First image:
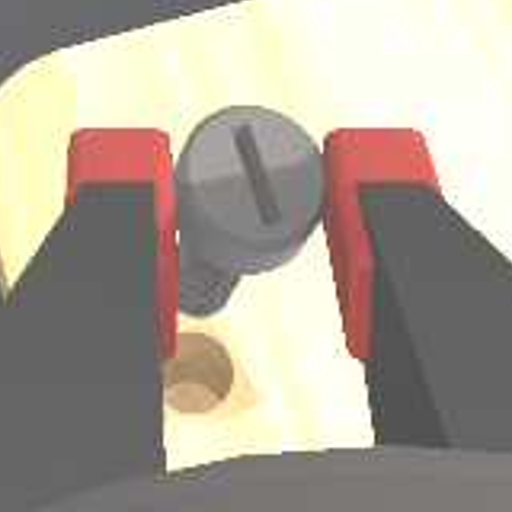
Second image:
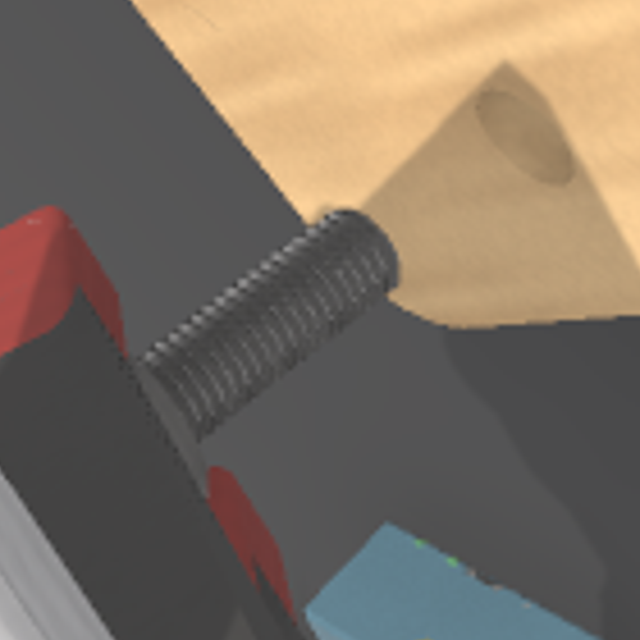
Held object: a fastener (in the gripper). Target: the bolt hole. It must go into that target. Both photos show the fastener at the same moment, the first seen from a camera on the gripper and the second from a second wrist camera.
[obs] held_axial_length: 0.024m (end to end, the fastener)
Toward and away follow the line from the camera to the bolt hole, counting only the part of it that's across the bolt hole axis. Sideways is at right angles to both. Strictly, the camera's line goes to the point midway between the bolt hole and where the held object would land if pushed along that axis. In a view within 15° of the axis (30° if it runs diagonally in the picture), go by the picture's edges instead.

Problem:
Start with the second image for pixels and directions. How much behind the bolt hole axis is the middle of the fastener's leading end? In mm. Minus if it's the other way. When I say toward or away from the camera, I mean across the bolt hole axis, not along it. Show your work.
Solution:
The second image: tip at [366, 247], bolt hole at [524, 138]
The first image: tip at [196, 284], bolt hole at [192, 372]
Let g be the gap along the axis, d the offset away from the second image's camera, and s the offset downward in the second image
s ≈ -1.9 mm
In the second image it looks 11.3 mm out along the axis: 0.88 g + 0.47 d = 11.3
In the first image it looks -0.2 mm across the axis (right is positive): -0.63 d - 0.78 s = -0.2
Solving: g = 11.4 mm, d = 2.7 mm
Final answer: 2.7
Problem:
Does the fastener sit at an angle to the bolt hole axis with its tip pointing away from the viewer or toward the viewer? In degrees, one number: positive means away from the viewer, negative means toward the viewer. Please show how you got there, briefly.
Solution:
If it were straight, the fastener would be seen about 67° from end-on
It's seen about 60° from end-on
Its tail end leans 67 - 60 = 7° toward the viewer, so its tip points away from the viewer
Final answer: 7
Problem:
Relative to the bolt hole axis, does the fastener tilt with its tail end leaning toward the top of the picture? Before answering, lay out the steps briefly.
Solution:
Tip at [366, 247]
10 mm back along its center line: [249, 337]
If it were straight, that would be at [254, 356]
The difference has a component of 17.1 px toward the top of the picture
At about 17.67 px/mm, that's 17.1 / 17.67 = 1.0 mm
Its tail end leans asin(1.0 / 10) = 6° that way, so its tip points toward the bottom of the picture
Final answer: yes
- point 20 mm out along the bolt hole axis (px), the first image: [199, 282]
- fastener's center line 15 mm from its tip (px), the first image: [231, 219]
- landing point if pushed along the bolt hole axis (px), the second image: [486, 130]
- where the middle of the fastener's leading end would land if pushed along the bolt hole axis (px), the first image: [192, 334]
